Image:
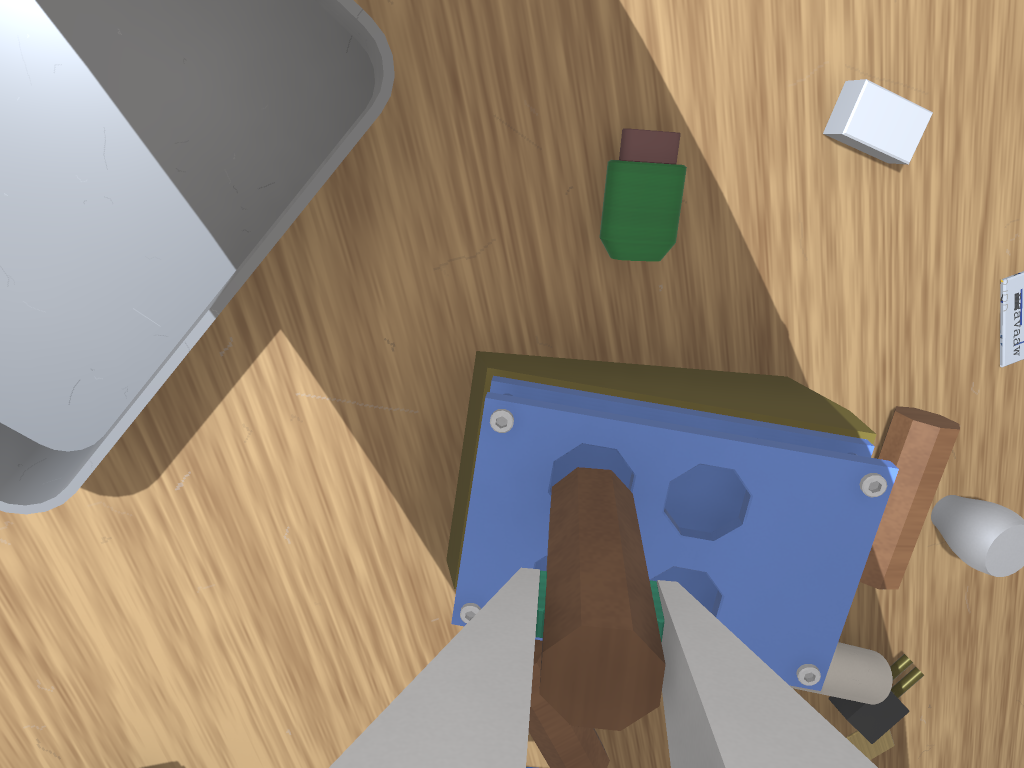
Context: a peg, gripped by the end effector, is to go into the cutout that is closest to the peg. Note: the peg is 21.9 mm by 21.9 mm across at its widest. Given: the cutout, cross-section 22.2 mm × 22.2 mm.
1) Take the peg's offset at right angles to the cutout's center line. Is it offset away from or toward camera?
Away
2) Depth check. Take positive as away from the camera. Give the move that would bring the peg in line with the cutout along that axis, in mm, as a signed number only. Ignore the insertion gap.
-3.6
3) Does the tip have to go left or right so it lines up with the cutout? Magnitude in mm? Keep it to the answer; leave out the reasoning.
0.6 mm right
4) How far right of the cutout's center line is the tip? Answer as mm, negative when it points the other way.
-0.6
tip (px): (590, 505)
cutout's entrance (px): (591, 484)
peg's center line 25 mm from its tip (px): (593, 552)
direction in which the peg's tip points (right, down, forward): [0.08, -0.29, 0.95]
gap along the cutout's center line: 5.8 mm
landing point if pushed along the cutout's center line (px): (590, 495)
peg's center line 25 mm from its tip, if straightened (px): (593, 552)
